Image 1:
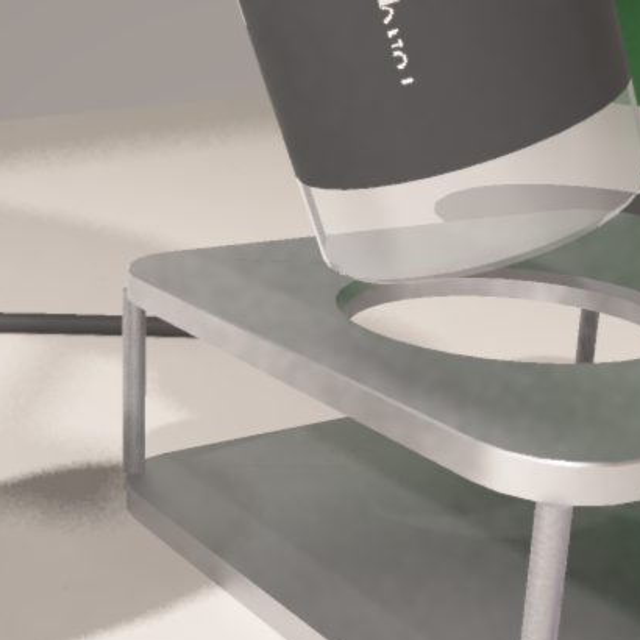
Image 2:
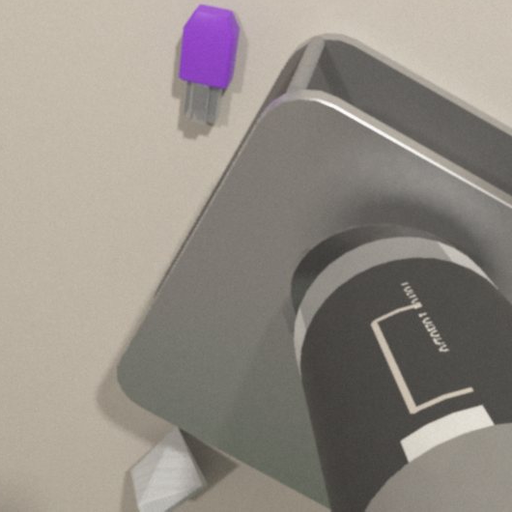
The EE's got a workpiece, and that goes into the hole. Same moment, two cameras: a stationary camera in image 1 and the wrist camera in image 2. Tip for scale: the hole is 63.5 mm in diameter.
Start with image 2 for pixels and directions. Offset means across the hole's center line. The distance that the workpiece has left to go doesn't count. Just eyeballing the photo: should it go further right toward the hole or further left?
It should go further left.

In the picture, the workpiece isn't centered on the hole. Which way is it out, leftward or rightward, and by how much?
Rightward, 4.0 mm

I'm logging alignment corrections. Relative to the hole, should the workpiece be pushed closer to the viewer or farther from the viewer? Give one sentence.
It should be pushed farther from the viewer.

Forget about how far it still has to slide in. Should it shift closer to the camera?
No

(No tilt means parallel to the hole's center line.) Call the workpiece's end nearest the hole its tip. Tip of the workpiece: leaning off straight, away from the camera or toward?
Away

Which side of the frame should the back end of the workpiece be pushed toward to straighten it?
Left
